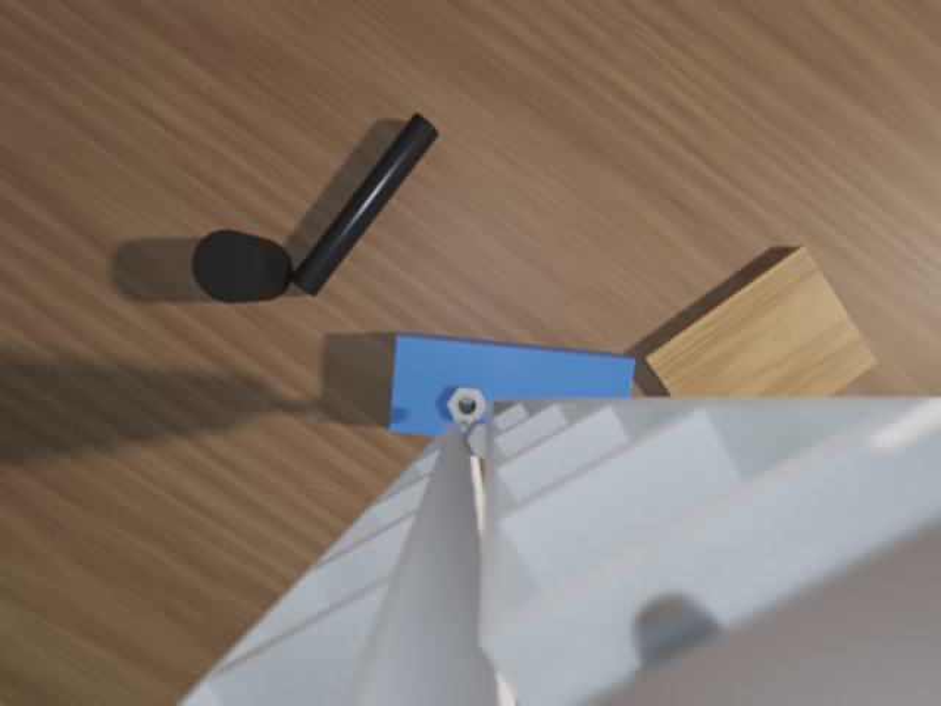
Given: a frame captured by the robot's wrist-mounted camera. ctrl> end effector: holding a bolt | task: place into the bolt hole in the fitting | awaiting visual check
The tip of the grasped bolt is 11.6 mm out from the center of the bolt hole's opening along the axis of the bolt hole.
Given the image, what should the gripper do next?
Tilt the bolt's back end 9° left and 6° toward the bottom of the picture, pivoting on its tip. Shift the bolt 3.0 mm toward the top of the picture. Then slide it straight in.
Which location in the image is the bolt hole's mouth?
(467, 405)
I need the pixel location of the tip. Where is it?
(468, 423)
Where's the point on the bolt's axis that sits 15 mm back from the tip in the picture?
(477, 432)
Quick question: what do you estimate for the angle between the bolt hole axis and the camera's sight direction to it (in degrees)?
14
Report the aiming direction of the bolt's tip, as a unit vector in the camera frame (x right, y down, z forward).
[-0.17, -0.02, 0.99]
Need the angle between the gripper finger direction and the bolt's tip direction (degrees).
11
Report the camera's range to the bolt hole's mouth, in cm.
16.4 cm
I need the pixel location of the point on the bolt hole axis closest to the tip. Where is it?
(467, 414)
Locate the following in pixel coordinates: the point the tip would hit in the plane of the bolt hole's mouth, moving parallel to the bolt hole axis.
(468, 414)
